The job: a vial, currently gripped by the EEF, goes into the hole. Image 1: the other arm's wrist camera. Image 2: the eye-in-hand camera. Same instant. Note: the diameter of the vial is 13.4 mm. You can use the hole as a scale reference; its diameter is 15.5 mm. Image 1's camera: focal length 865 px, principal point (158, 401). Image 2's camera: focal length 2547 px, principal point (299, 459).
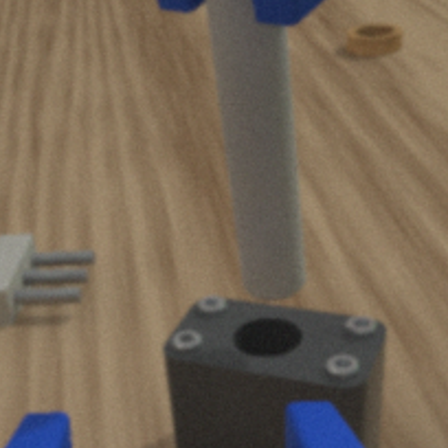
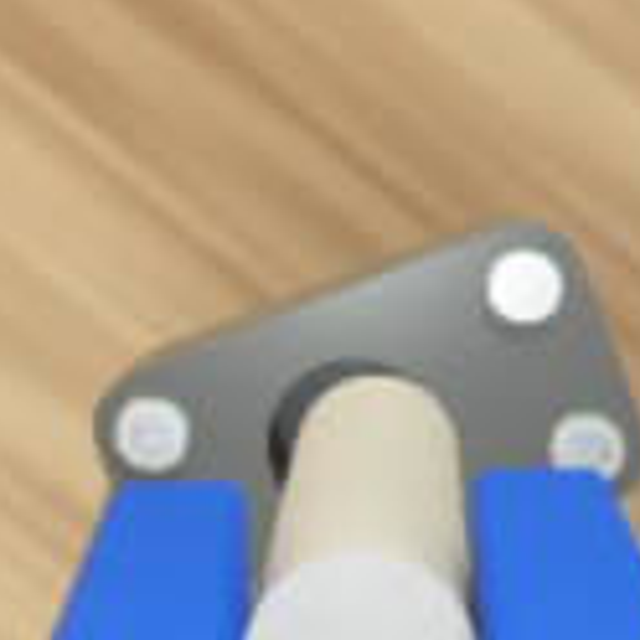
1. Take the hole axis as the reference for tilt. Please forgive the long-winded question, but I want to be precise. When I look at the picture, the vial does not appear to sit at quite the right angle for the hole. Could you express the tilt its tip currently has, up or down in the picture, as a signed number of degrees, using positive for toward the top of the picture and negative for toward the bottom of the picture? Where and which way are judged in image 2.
+4°

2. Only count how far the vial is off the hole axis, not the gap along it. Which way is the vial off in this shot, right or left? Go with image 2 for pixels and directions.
It's off to the right.

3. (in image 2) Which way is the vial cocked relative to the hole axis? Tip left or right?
right

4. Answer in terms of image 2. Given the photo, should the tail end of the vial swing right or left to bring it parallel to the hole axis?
right
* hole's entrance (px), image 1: (267, 337)
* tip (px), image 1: (274, 284)
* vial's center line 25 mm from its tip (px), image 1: (263, 176)
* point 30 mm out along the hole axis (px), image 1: (262, 214)
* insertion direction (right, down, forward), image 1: [0.11, 0.78, 0.62]
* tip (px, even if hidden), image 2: (377, 453)
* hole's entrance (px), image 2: (354, 444)
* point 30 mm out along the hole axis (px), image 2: (355, 487)
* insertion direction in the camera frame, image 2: [0.02, -0.12, 0.99]
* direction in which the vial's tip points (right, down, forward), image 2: [0.04, -0.18, 0.98]
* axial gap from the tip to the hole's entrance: 14 mm
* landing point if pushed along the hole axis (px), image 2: (375, 435)
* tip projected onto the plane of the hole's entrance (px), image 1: (276, 338)
